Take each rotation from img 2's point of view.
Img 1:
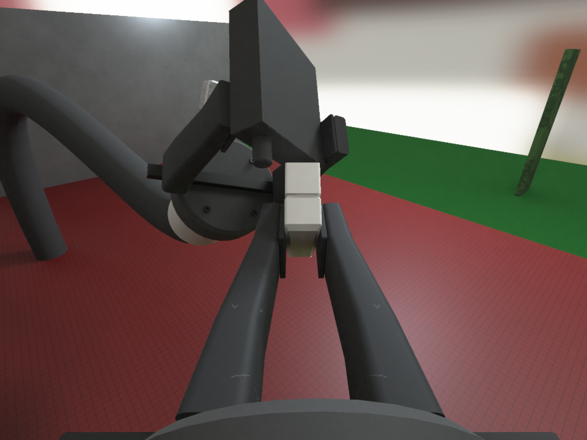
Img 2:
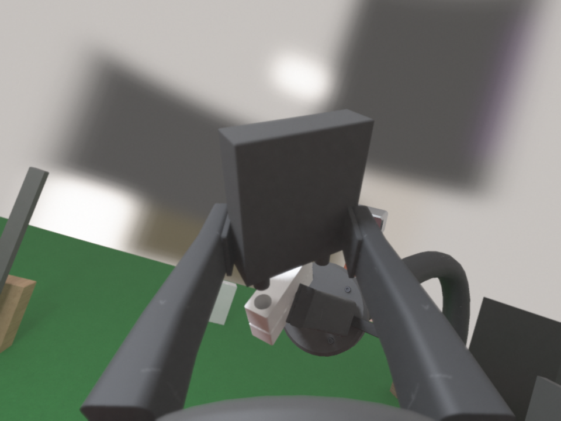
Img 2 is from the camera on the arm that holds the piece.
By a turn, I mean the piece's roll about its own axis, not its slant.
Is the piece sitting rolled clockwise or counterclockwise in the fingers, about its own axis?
counterclockwise

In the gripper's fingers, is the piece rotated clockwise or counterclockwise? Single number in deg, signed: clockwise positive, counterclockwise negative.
-29

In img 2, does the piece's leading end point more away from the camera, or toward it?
away

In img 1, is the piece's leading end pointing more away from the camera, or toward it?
toward
